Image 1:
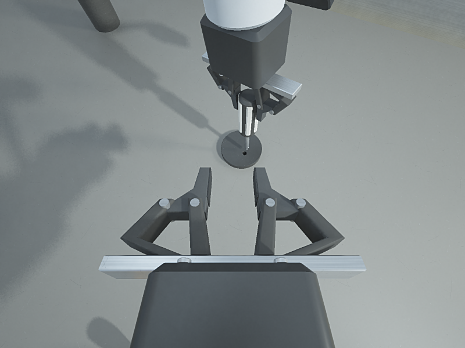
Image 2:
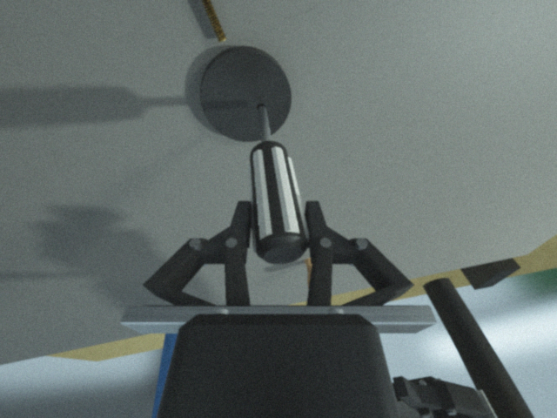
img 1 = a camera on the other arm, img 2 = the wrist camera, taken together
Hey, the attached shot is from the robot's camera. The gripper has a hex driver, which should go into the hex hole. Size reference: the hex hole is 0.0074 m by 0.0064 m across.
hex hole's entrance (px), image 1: (244, 153)
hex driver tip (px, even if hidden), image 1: (246, 148)
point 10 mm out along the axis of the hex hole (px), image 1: (244, 150)
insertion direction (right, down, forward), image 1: [0.01, 0.35, 0.94]
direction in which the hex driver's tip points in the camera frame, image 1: [0.04, 0.34, 0.94]
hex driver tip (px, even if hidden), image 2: (261, 109)
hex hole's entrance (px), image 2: (260, 108)
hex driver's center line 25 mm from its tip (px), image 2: (264, 127)
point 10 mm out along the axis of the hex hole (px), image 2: (261, 114)
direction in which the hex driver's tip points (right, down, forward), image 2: [-0.12, -0.79, 0.61]
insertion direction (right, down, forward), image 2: [-0.14, -0.76, 0.63]
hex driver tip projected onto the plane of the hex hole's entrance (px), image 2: (260, 103)
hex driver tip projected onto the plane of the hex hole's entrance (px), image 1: (246, 151)

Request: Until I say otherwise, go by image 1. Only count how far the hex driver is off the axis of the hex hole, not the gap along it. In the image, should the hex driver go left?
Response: Yes

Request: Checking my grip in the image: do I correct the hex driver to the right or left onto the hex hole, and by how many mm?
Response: Left, 2.3 mm

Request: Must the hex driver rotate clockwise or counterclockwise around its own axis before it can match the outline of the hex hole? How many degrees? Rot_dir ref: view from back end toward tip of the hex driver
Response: Can't tell exactly from this view: somewhere between 9° clockwise and 20° counterclockwise. I'd look again from closer, or from another side.

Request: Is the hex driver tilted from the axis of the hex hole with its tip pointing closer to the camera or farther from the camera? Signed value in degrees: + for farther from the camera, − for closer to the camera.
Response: 1

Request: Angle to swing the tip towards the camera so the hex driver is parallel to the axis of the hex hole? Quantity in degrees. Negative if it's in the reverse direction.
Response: 1

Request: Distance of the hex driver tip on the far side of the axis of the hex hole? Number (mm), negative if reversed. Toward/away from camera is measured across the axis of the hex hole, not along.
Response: 3.5

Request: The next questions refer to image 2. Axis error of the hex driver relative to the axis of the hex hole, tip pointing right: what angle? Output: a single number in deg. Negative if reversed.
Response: 1

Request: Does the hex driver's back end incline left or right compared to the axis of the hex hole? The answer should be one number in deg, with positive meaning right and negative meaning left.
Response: -1

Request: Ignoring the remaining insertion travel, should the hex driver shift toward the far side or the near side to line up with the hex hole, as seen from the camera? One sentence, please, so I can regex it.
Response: It should shift toward the far side.

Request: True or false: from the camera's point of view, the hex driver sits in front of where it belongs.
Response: True
